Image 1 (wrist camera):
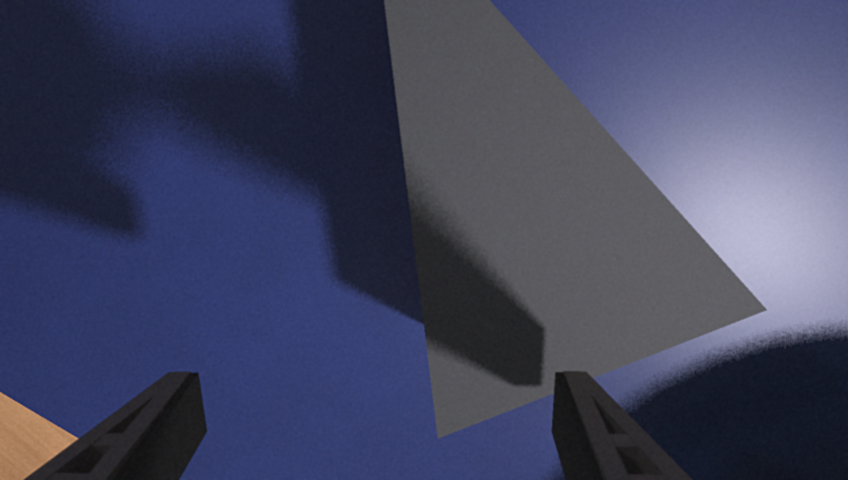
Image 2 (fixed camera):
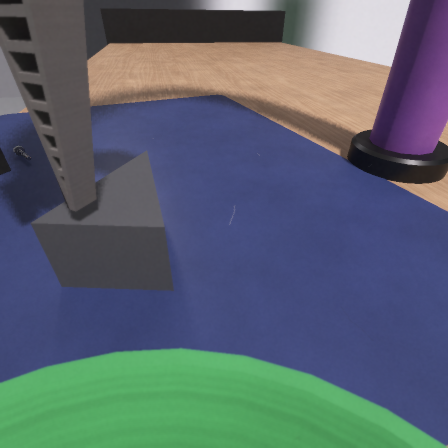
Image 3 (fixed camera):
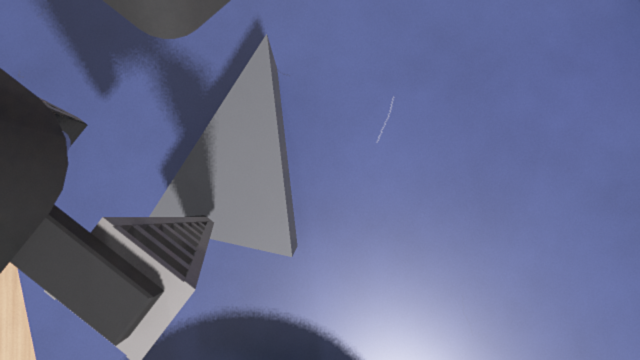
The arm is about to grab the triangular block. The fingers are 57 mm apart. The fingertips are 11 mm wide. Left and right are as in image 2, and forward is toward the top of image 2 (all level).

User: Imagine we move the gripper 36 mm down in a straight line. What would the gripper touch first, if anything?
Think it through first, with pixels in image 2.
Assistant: Path of the gripper's tip: (36, 187) to (61, 244)
Height above the table: 52 mm to 16 mm
After 10 mm, a finger hits the triangular block at (95, 214).
Answer: The triangular block
